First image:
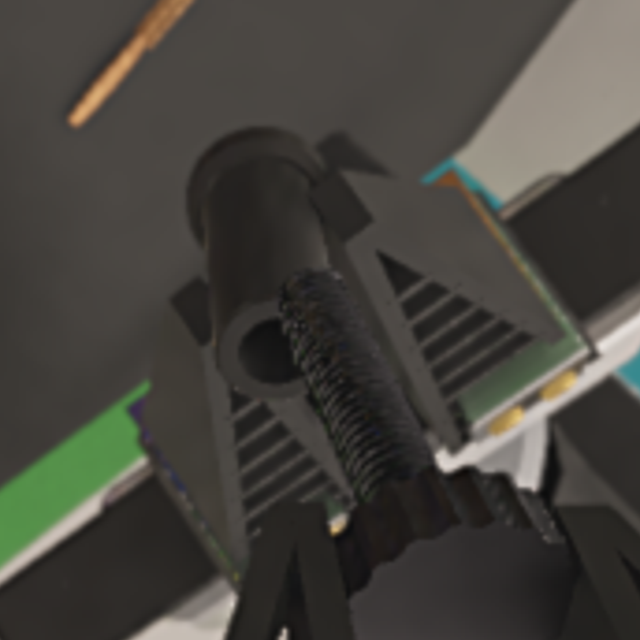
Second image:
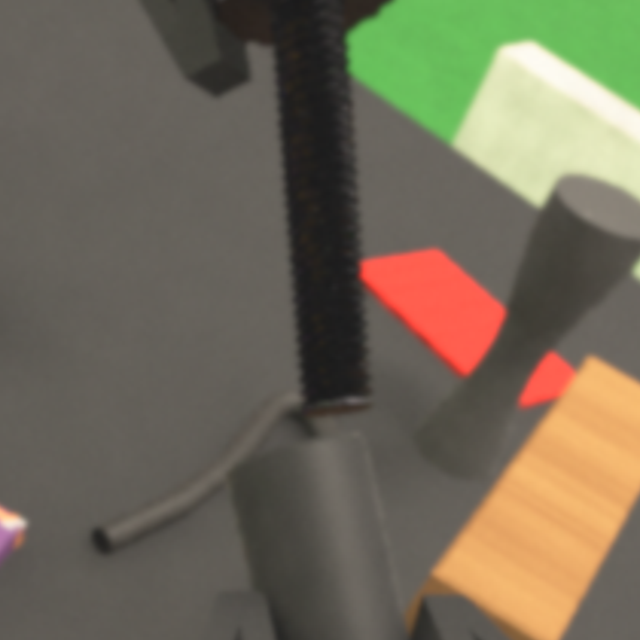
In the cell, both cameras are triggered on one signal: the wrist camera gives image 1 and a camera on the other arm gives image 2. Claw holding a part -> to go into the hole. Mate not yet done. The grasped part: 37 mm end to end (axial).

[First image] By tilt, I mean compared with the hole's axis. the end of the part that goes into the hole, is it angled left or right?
left
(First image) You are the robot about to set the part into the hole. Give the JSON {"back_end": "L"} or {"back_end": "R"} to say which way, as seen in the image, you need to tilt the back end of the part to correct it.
{"back_end": "L"}
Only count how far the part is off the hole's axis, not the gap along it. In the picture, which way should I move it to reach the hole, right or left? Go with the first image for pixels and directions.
left
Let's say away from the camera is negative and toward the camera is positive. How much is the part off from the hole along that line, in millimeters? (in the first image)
+6 mm
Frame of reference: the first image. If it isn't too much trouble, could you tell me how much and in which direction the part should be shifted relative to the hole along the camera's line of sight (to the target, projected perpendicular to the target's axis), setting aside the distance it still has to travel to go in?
6 mm away from the camera
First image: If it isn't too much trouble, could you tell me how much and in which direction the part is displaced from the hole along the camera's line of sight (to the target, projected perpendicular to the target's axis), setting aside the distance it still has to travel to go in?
6 mm toward the camera
